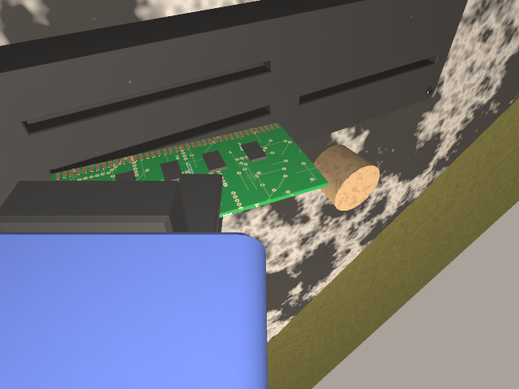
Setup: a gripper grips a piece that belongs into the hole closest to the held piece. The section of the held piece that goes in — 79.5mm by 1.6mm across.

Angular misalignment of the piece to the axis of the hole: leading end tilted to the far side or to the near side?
far side

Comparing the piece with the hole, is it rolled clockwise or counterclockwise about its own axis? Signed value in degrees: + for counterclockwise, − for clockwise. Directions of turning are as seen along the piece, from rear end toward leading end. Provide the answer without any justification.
0

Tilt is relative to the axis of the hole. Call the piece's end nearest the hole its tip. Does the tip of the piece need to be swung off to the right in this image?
No.

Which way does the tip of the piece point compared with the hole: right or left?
Right
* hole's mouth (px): [174, 138]
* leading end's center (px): [174, 147]
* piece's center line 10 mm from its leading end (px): [180, 163]
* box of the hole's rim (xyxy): [50, 105, 271, 179]
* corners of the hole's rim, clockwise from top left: [50, 170], [271, 105], [271, 113], [55, 179]
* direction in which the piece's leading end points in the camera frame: [-0.37, -0.63, 0.69]
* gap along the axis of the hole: 5.2 mm
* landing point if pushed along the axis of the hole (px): [170, 140]
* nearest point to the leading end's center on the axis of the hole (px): [178, 146]
